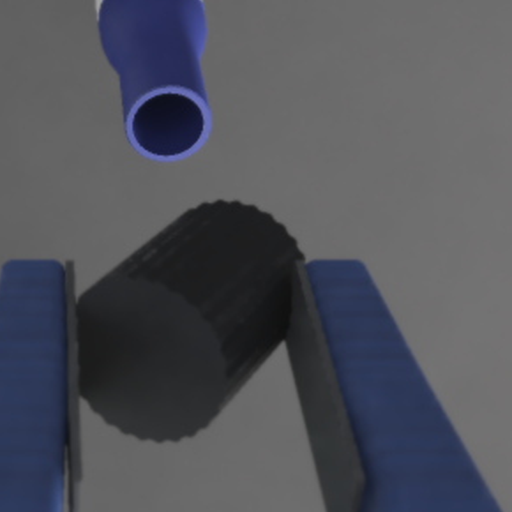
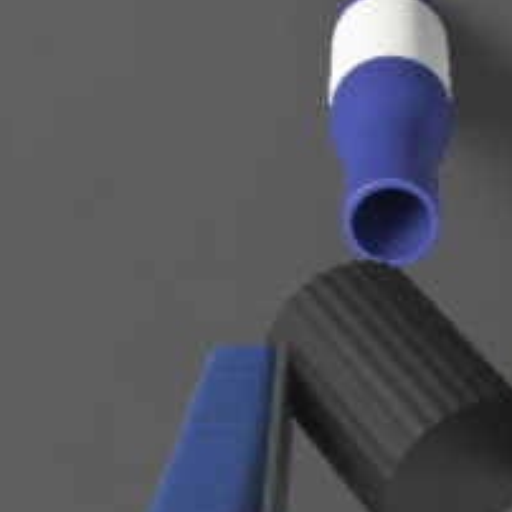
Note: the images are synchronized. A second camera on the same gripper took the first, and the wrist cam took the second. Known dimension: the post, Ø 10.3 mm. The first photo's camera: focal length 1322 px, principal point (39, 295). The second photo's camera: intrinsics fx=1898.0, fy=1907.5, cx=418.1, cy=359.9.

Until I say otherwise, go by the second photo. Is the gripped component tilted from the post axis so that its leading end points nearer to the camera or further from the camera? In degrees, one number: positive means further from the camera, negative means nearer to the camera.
-9.6

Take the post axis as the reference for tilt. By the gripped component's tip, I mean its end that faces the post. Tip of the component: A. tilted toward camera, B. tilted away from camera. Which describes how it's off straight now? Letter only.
A

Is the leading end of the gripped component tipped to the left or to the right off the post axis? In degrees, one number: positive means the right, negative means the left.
-30.0

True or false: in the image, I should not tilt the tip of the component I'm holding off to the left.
True

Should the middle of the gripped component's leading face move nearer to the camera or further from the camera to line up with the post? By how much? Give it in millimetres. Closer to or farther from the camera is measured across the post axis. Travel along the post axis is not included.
Further, 2.2 mm
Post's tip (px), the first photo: (167, 124)
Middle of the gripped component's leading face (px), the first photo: (233, 275)
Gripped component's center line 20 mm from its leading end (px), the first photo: (149, 354)
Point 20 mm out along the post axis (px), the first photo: (182, 216)
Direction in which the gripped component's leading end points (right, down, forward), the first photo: [0.49, -0.37, 0.79]
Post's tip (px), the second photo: (391, 224)
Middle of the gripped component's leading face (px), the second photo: (340, 334)
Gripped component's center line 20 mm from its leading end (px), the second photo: (454, 465)
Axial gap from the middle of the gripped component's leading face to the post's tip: 27.4 mm
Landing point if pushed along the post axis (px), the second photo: (346, 204)
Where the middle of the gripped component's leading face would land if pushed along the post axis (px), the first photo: (206, 142)

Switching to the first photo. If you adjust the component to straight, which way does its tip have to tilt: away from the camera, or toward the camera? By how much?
Toward the camera, 17.6 degrees
